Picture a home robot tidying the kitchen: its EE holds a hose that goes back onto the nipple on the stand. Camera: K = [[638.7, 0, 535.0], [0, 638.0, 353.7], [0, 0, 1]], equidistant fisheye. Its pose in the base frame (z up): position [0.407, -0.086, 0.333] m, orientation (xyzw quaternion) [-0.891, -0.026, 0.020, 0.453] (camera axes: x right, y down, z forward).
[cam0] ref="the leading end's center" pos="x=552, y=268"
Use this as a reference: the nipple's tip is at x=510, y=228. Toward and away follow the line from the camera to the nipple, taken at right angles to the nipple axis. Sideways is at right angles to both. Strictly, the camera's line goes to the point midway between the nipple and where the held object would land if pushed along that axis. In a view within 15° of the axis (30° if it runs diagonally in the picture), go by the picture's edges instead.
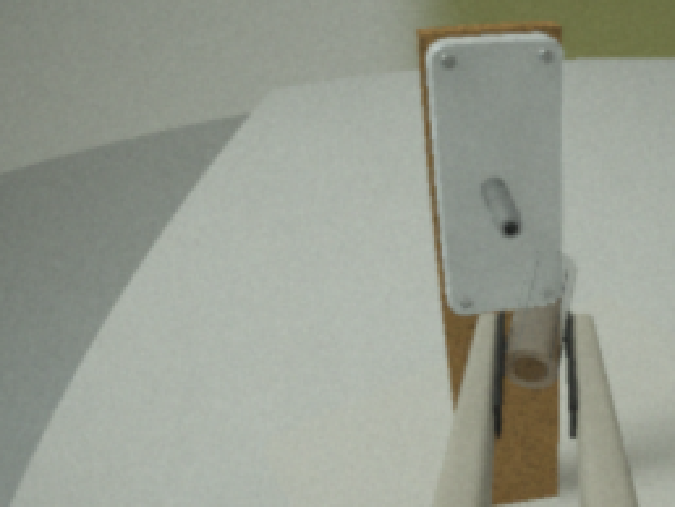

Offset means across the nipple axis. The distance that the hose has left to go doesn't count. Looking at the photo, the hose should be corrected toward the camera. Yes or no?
Yes
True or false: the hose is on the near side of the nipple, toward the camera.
False
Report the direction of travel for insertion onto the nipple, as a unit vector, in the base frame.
[-0.27, 0.96, 0.00]
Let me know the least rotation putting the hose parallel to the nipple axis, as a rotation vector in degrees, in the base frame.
[-10, -3, 21]
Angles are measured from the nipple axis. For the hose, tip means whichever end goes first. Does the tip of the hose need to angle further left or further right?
Further left
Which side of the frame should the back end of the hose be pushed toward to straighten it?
Right
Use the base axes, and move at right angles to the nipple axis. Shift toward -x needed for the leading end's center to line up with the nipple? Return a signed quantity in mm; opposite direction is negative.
8
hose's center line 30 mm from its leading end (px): x=533, y=354
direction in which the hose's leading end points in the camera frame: [0.16, -0.72, 0.67]
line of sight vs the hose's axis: 40°
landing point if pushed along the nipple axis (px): x=543, y=252
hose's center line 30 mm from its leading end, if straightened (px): x=584, y=333
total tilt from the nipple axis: 24°
